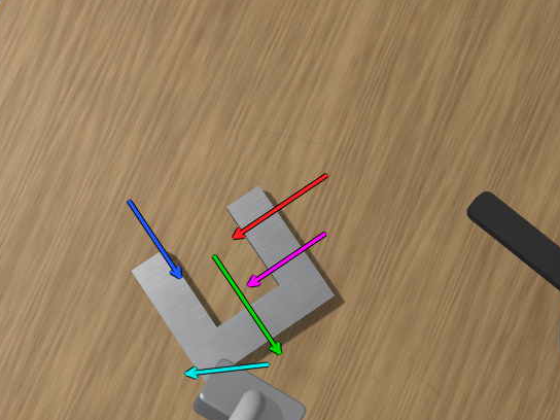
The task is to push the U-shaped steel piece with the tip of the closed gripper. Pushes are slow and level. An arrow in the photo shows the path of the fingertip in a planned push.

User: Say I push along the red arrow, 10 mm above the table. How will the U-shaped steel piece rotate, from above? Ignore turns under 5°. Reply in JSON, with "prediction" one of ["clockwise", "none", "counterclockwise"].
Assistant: {"prediction": "counterclockwise"}
